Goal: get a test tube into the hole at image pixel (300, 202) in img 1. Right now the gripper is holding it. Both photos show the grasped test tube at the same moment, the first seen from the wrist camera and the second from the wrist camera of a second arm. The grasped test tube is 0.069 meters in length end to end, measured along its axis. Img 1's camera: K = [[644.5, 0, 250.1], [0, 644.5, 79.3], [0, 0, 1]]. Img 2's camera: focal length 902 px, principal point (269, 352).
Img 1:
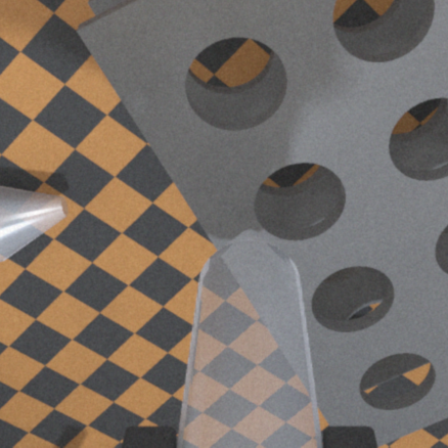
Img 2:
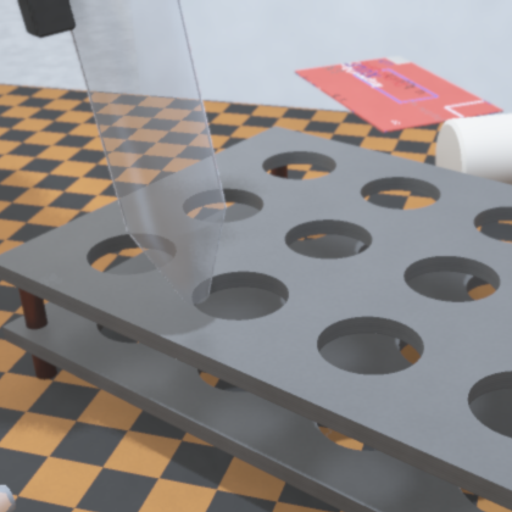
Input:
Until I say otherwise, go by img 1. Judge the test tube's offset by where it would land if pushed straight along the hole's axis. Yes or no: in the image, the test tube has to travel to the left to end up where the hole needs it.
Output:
No
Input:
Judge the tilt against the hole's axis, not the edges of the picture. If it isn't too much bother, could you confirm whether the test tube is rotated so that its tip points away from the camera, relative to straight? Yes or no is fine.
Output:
Yes
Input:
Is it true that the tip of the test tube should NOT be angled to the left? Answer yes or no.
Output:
no
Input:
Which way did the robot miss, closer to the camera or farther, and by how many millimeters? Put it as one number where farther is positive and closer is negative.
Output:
+2 mm
